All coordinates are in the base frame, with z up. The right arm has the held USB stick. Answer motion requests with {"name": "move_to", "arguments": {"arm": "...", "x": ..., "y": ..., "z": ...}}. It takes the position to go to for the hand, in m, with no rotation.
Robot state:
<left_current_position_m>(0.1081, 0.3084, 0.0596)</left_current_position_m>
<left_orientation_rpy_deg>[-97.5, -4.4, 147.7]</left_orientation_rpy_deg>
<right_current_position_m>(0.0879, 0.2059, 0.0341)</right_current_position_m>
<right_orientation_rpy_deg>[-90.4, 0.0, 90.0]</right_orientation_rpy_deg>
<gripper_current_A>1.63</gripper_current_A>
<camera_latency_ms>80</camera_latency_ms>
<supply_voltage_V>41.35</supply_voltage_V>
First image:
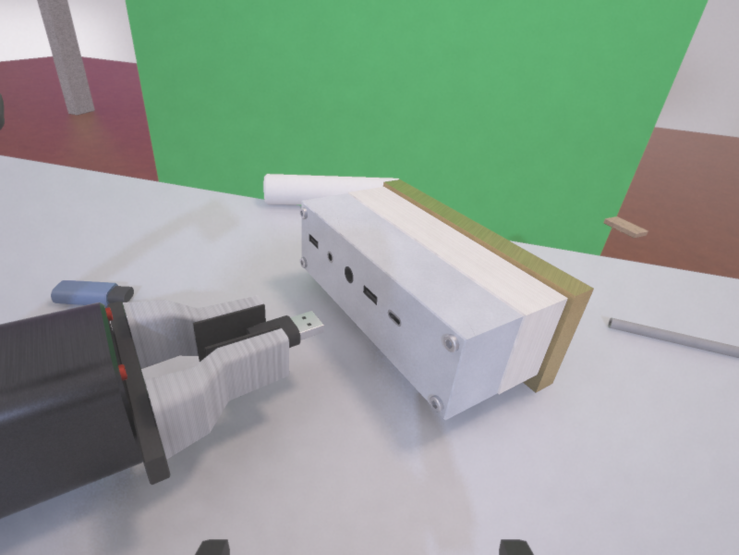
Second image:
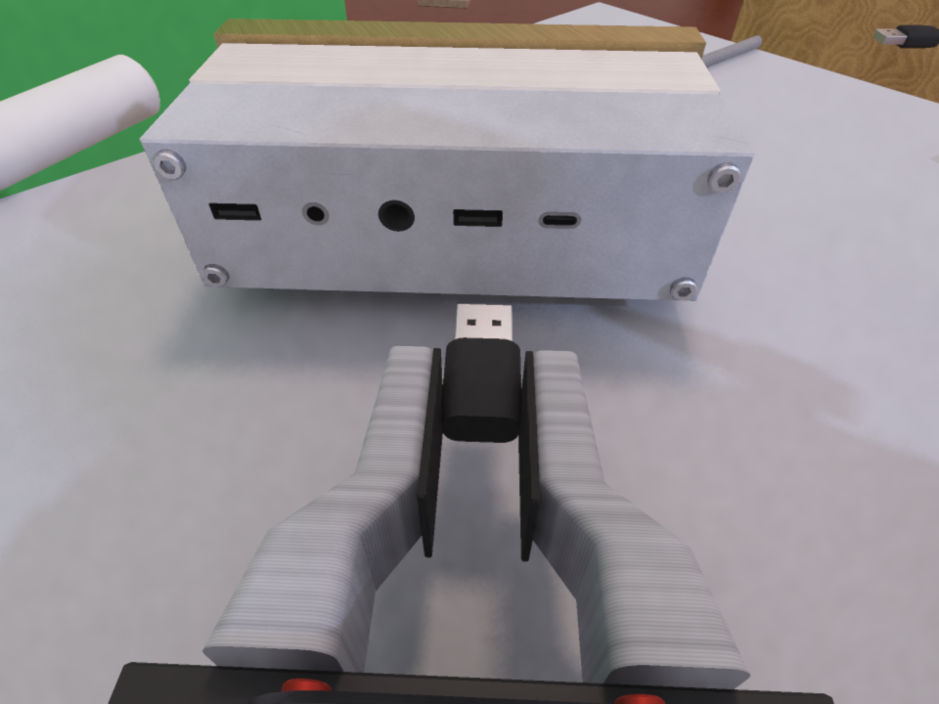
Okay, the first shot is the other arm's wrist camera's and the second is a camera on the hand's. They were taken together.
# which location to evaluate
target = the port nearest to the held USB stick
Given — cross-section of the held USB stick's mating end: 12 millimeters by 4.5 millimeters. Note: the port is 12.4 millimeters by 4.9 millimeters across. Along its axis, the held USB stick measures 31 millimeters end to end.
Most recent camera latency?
80 ms

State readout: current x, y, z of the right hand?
(0.0879, 0.2059, 0.0341)

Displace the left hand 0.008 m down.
{"name": "move_to", "arguments": {"arm": "left", "x": 0.1081, "y": 0.3084, "z": 0.0516}}
